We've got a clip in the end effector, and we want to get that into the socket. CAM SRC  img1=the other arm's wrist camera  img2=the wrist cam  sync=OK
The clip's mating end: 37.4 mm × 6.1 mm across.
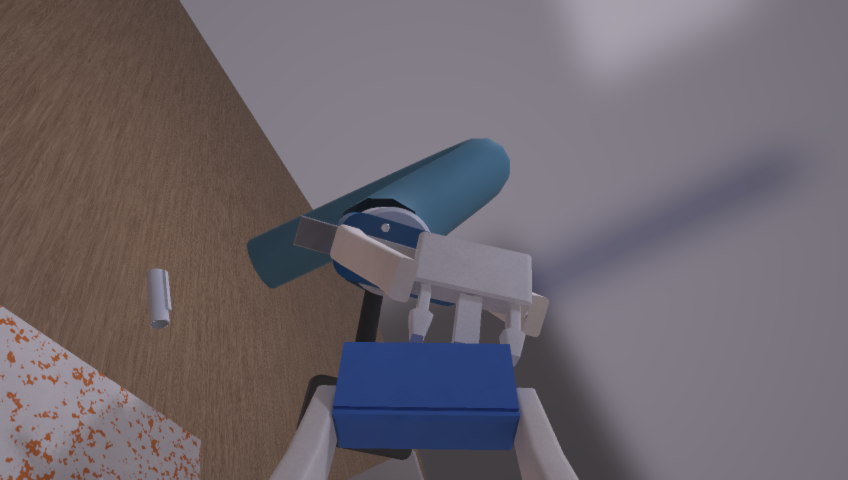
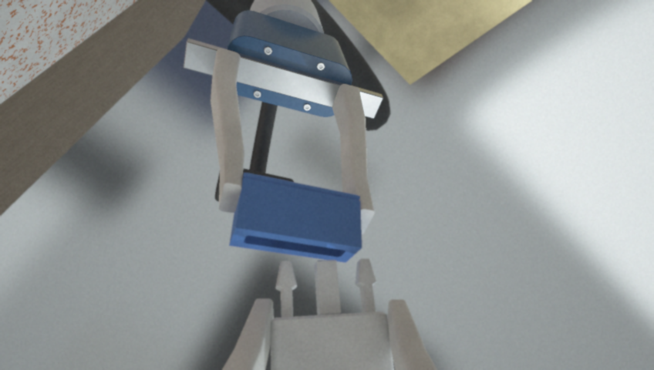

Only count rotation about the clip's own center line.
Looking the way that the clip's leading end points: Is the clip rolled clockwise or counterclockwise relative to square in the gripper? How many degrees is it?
clockwise, 10.7 degrees
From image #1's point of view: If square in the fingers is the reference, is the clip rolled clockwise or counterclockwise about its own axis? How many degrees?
counterclockwise, 10.7 degrees
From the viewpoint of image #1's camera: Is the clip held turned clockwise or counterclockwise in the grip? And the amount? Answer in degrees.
counterclockwise, 10.7 degrees
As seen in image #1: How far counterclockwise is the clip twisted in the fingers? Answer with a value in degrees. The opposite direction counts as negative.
10.7
